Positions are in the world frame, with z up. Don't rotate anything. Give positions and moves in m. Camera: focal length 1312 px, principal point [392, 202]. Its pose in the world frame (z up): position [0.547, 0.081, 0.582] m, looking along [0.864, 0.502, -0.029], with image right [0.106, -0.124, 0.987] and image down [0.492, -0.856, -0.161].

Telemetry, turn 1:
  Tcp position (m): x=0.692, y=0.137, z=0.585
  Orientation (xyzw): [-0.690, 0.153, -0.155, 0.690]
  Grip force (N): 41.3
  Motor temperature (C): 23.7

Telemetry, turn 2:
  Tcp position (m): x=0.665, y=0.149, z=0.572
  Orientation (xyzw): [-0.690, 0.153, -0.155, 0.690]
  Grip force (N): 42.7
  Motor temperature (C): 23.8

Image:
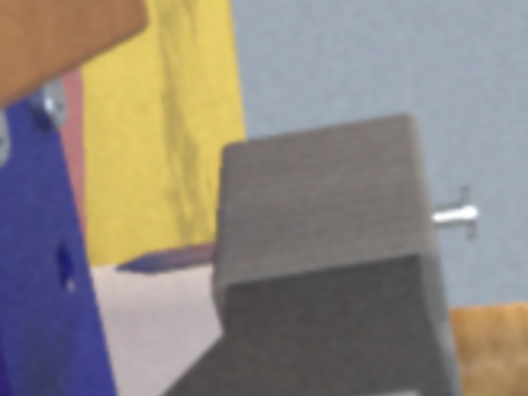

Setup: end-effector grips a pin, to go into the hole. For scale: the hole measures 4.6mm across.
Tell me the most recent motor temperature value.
23.8 C
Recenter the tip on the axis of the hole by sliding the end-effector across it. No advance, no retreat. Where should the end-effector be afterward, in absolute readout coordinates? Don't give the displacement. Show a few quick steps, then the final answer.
Now at x=0.665, y=0.149, z=0.572
Move by x=0.000, y=0.001, z=0.000
x: 0.665 + 0.000 = 0.665
y: 0.149 + 0.001 = 0.150
z: 0.572 + 0.000 = 0.572
So: x=0.665, y=0.150, z=0.572
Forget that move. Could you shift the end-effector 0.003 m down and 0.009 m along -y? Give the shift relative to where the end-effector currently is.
x=0.000, y=-0.009, z=-0.003
